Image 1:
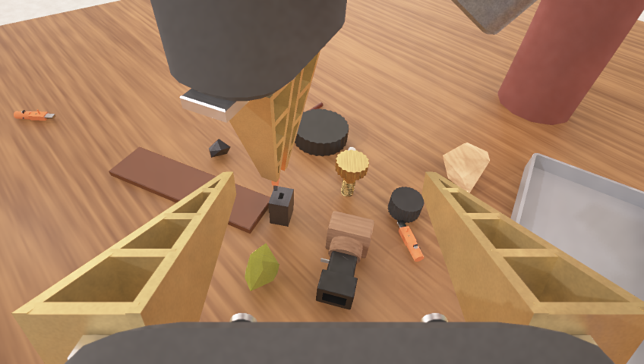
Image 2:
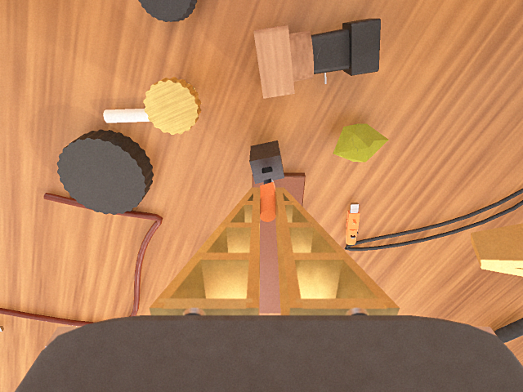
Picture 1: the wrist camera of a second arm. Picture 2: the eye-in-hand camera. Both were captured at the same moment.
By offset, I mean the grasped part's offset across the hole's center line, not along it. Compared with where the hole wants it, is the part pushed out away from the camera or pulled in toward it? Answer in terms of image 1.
Pushed out
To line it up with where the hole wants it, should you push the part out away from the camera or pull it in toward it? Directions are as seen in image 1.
Pull in
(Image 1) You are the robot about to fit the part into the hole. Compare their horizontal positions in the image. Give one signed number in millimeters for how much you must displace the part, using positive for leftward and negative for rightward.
-3 mm
